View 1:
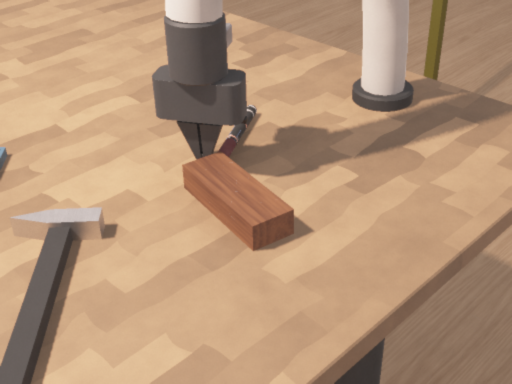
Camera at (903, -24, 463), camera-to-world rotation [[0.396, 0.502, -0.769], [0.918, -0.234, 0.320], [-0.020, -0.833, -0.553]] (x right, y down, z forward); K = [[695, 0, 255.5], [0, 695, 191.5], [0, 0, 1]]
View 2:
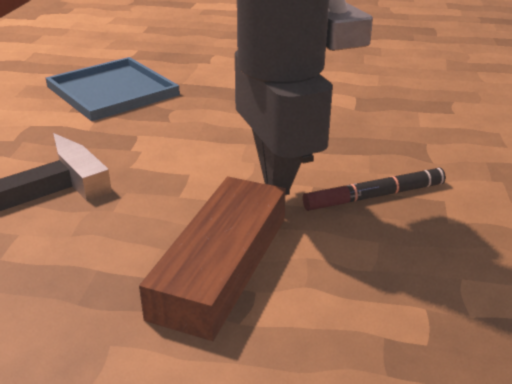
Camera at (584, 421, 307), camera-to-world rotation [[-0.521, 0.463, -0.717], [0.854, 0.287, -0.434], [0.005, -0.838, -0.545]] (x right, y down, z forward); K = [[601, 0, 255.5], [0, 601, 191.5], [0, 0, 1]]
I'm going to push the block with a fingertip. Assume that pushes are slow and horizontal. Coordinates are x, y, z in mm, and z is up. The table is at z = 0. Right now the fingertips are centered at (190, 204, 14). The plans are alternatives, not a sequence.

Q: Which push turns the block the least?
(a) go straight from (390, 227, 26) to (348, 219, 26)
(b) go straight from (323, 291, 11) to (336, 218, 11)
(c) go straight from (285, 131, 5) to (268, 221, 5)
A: (a)

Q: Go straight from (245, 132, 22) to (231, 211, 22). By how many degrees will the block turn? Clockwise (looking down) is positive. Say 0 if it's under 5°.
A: 31

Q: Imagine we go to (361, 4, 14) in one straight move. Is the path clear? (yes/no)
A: no

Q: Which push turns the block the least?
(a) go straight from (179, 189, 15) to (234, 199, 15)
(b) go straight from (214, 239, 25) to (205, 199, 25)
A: (a)

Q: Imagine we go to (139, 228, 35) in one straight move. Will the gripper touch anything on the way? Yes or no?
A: No

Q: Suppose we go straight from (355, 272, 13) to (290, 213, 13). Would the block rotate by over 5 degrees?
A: Yes

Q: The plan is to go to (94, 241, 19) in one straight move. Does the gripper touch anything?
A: No.

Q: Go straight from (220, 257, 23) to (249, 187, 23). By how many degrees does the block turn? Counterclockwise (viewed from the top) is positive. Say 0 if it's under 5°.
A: 32

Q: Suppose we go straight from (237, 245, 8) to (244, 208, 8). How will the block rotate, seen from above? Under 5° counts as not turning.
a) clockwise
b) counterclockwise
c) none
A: b

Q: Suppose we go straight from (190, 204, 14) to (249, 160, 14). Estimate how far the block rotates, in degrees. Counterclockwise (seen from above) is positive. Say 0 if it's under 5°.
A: 30

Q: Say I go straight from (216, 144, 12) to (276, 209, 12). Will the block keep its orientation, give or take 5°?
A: No.
